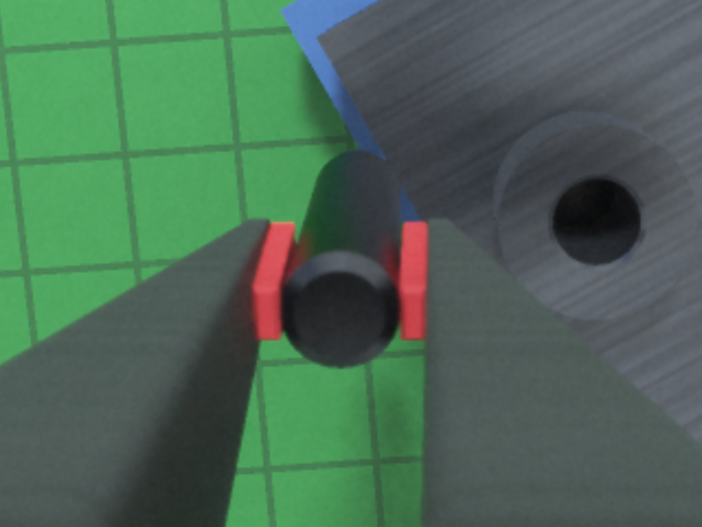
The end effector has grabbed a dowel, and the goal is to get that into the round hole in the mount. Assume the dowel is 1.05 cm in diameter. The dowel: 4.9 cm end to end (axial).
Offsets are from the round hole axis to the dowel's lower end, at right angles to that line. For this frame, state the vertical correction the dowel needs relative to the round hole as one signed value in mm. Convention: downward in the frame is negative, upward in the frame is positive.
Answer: -4 mm
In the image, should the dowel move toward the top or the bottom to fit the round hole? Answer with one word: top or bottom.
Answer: bottom
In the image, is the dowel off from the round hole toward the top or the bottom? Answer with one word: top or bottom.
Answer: top
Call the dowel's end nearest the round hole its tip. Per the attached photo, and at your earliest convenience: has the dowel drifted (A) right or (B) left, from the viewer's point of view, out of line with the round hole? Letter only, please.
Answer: B
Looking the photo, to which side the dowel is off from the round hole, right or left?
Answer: Left
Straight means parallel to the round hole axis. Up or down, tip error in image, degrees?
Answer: Up 2°
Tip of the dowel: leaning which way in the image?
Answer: Left
